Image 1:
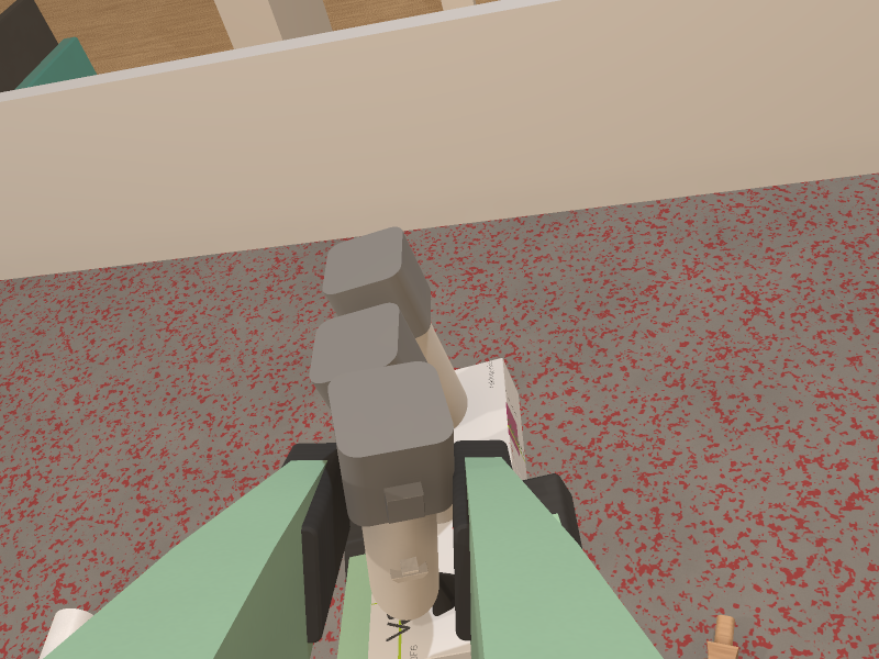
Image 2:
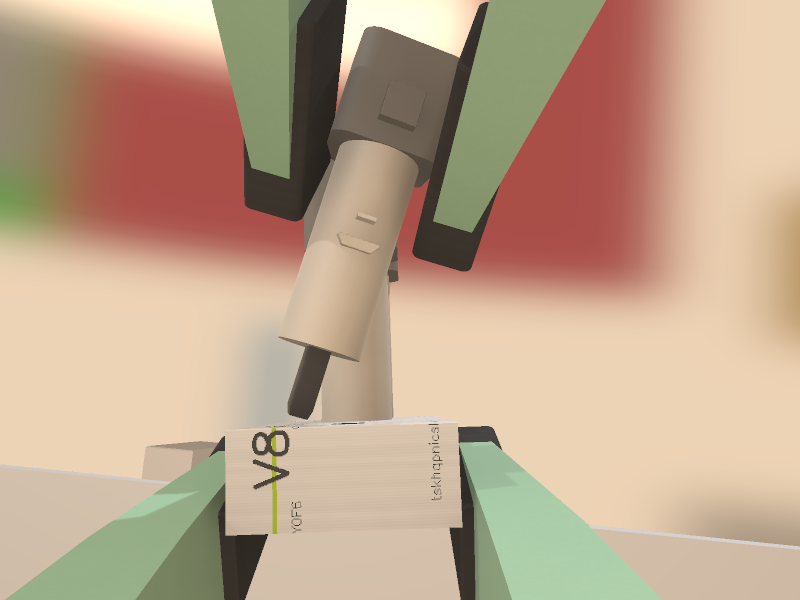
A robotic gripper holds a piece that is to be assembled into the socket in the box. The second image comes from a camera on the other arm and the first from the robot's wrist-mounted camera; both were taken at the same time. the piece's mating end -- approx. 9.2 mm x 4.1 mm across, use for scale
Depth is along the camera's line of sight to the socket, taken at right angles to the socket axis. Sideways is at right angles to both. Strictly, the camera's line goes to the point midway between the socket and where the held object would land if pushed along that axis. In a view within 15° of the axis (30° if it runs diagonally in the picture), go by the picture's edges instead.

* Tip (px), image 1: (406, 608)
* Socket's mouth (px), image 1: (444, 592)
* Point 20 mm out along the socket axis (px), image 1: (412, 545)
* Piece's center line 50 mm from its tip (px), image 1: (394, 468)
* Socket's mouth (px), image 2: (348, 423)
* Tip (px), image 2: (297, 416)
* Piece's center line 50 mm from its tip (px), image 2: (382, 148)
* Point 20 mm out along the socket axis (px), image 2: (345, 310)
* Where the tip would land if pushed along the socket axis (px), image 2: (297, 425)
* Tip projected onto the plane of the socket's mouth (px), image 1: (409, 611)
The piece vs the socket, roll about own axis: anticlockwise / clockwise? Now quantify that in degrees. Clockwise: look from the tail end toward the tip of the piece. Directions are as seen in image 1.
Anticlockwise, 12°
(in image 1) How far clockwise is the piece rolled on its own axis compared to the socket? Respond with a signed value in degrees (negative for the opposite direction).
-12
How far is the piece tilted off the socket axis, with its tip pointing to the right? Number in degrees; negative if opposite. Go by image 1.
-16
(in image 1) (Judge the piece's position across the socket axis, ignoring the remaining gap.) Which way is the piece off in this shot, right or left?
It's off to the left.
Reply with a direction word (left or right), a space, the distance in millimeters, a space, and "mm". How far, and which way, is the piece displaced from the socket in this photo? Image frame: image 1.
left 9 mm
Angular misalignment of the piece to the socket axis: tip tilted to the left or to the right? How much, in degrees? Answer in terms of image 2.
Left, 19°
